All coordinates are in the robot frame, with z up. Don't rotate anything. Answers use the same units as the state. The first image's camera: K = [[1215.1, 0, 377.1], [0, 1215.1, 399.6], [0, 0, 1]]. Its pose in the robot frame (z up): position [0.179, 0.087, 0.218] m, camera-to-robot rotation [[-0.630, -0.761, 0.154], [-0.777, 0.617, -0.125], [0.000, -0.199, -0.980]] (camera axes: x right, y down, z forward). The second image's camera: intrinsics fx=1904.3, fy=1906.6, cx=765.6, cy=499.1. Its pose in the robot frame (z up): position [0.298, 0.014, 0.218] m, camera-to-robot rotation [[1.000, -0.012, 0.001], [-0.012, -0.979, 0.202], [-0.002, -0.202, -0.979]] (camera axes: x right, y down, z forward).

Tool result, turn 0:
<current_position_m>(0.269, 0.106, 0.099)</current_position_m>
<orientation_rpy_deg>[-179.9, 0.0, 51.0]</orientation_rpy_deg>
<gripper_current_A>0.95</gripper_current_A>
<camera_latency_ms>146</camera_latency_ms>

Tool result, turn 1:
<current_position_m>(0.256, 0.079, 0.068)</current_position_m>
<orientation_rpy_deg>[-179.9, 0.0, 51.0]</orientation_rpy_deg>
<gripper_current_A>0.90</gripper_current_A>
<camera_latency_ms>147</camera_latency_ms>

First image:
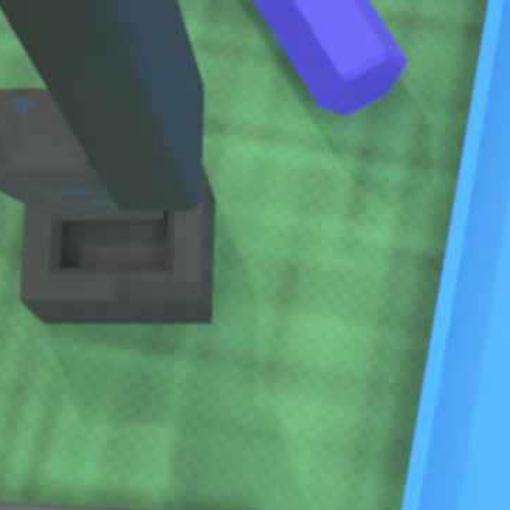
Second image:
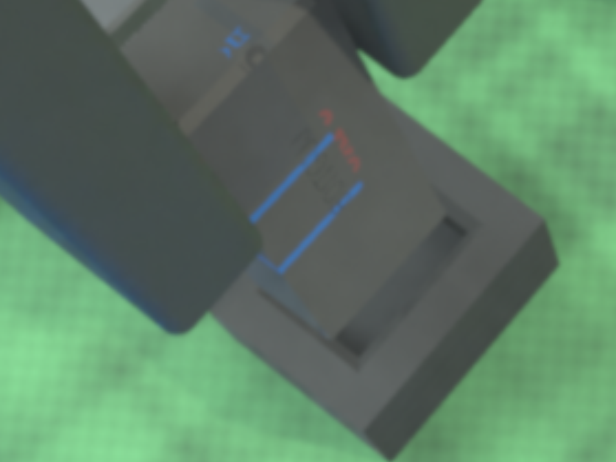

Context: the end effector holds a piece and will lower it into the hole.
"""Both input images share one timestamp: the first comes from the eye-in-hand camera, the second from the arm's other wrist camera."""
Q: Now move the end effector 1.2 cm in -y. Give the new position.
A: (0.256, 0.067, 0.068)
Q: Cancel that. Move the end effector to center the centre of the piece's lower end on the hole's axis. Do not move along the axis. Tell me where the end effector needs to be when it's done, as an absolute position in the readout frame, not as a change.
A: (0.255, 0.083, 0.068)
